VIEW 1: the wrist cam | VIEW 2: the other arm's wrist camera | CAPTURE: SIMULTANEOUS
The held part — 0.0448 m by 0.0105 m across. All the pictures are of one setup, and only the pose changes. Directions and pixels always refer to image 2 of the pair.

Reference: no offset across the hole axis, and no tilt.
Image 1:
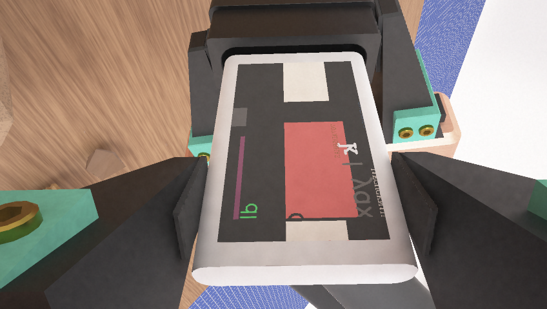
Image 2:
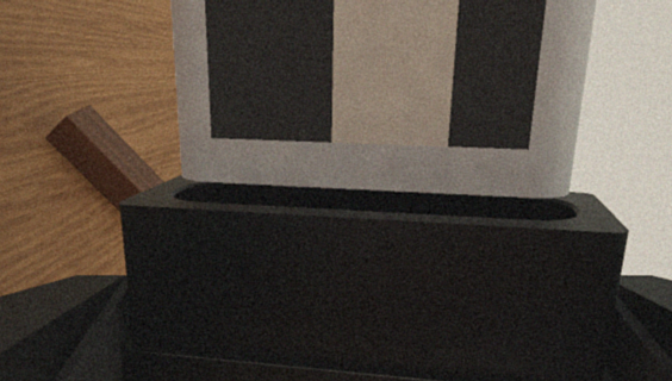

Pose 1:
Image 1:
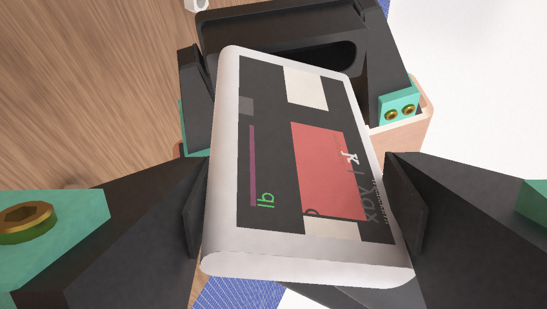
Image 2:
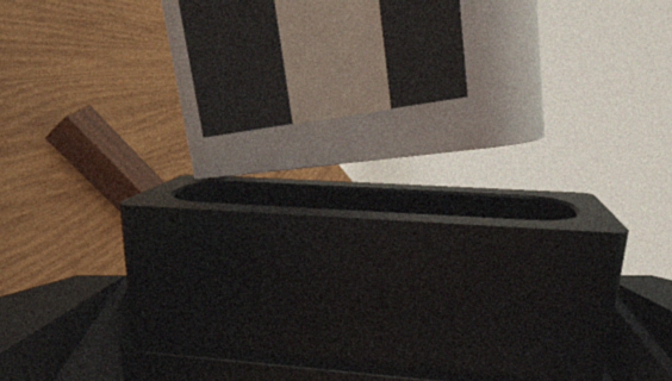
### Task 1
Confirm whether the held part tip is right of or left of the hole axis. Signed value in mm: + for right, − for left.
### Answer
-2

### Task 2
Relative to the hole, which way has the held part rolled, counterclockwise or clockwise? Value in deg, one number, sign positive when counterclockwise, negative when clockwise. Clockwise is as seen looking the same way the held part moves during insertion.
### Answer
-21

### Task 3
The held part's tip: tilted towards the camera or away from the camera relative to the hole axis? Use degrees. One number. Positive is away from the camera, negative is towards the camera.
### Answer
-5

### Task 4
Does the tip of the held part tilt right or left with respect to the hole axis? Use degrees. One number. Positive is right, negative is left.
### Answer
9

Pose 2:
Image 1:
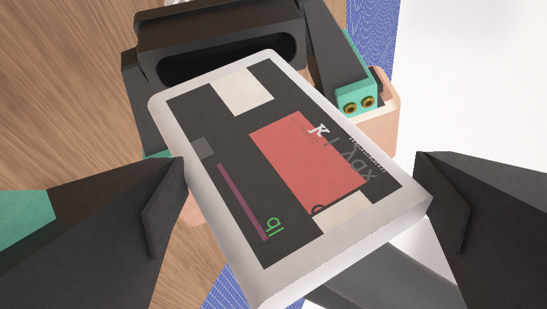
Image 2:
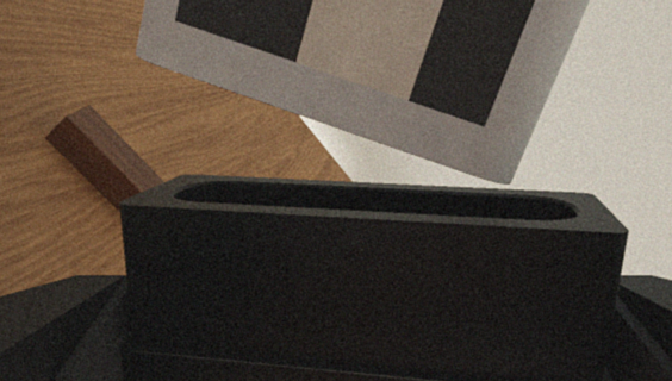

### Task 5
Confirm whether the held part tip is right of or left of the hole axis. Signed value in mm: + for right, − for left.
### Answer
-5

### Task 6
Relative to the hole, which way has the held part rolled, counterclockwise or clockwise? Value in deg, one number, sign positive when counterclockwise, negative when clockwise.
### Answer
-1

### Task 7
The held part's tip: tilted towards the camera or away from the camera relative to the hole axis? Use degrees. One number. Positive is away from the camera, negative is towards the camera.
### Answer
3

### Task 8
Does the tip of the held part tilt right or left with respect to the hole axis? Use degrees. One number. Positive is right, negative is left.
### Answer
-17

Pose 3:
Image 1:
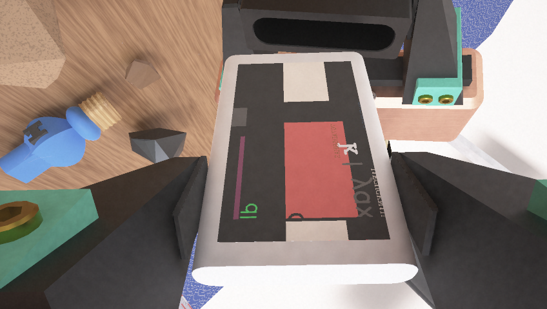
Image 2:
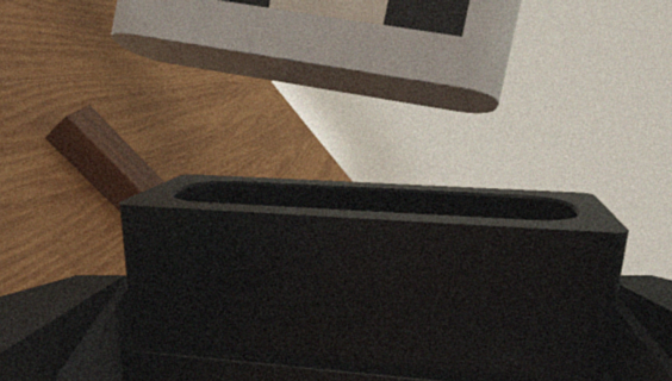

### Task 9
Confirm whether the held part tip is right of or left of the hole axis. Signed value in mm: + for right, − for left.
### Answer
-8

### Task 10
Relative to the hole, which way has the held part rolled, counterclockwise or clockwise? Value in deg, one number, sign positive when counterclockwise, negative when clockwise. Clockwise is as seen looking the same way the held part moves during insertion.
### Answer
0

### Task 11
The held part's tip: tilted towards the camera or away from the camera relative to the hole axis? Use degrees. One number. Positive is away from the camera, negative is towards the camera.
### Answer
-16

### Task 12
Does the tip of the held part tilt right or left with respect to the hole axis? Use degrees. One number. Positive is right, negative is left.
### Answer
-11

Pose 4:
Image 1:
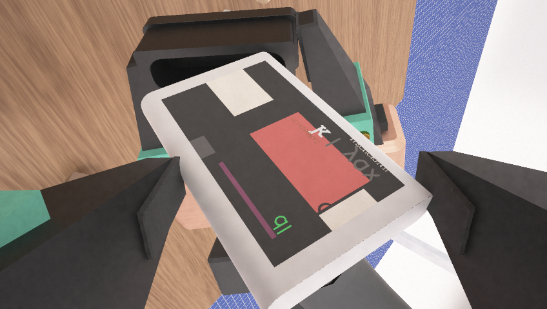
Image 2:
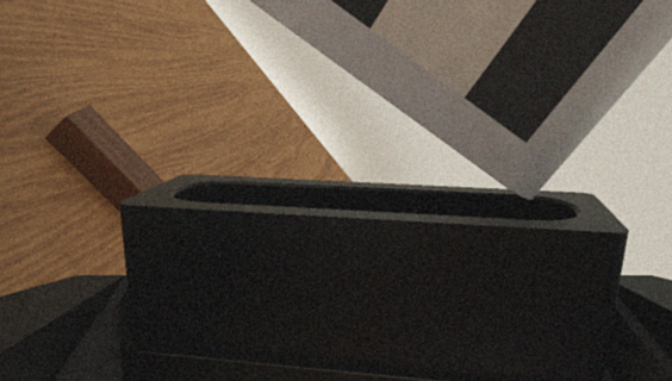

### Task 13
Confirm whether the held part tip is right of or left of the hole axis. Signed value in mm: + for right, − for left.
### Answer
1

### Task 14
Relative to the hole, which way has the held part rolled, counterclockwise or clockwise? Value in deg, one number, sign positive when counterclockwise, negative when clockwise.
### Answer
-2

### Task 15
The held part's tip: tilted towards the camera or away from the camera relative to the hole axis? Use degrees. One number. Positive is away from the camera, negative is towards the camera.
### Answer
10

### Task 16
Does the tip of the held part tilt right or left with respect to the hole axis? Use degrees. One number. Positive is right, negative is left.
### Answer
-32

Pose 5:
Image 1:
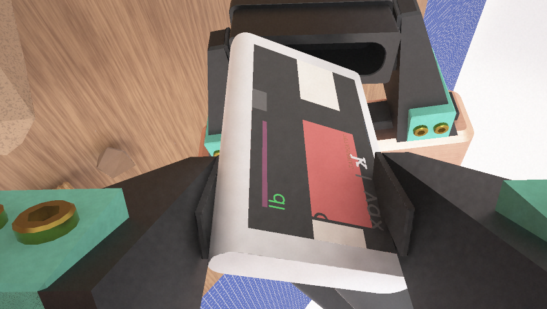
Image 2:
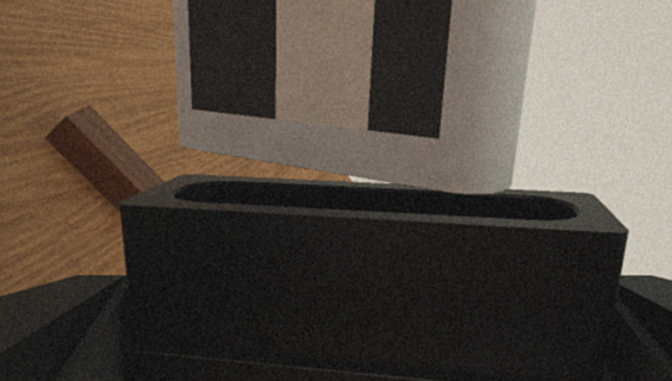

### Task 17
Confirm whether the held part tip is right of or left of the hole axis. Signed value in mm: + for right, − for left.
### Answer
-5

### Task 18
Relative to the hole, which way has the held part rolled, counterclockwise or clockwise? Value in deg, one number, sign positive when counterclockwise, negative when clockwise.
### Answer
-25

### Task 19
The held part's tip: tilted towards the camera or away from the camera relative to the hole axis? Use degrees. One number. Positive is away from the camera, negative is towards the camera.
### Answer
1

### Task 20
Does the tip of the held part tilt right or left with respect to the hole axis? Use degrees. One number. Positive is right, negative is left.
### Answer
-1
